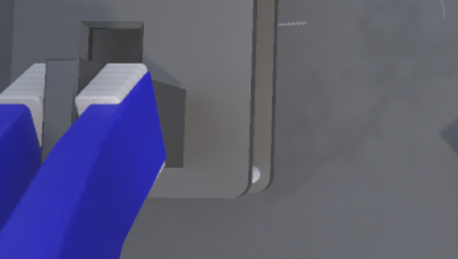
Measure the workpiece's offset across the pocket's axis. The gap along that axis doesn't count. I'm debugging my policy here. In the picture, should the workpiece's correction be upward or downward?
Upward
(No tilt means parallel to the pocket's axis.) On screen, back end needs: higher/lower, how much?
Lower, 2°
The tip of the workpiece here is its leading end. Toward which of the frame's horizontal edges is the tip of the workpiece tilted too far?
Toward the bottom edge
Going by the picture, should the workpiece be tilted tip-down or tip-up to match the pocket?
tip-up
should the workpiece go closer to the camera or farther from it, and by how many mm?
farther from the camera, 20.9 mm
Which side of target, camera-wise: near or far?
Near.
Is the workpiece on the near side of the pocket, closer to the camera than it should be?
Yes
